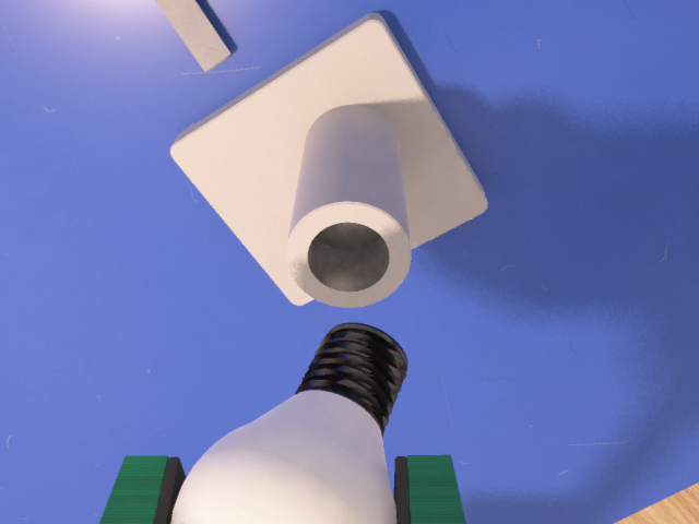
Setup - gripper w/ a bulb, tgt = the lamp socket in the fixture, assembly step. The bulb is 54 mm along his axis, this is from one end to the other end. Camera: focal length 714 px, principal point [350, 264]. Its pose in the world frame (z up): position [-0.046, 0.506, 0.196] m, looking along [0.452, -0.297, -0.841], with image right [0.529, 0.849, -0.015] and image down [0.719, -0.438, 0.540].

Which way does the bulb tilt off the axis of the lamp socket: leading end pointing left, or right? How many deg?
Right, 18.6°
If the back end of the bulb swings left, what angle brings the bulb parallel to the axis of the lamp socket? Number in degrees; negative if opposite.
-18.6
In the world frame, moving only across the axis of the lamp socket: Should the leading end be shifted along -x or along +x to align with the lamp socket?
-x
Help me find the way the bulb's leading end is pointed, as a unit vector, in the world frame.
[0.05, 0.35, -0.94]
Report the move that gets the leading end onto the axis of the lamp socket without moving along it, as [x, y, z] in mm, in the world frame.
[-4.8, -1.5, 0.0]
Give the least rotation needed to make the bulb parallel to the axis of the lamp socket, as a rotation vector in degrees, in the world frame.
[-20, 3, 0]
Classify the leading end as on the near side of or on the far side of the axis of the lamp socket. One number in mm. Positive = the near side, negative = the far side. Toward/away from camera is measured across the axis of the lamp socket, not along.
-3.3
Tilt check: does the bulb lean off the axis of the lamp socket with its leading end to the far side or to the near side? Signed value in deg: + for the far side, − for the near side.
-8.7
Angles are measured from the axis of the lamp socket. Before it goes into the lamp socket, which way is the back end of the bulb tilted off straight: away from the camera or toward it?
The back end is tilted 8.7° away from the camera.
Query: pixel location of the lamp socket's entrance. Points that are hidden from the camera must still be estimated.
[348, 258]
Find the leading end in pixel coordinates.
[366, 353]
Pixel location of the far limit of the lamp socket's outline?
[348, 291]
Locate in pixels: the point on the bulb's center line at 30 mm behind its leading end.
[304, 490]
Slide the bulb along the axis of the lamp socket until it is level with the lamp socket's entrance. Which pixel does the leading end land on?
[365, 271]
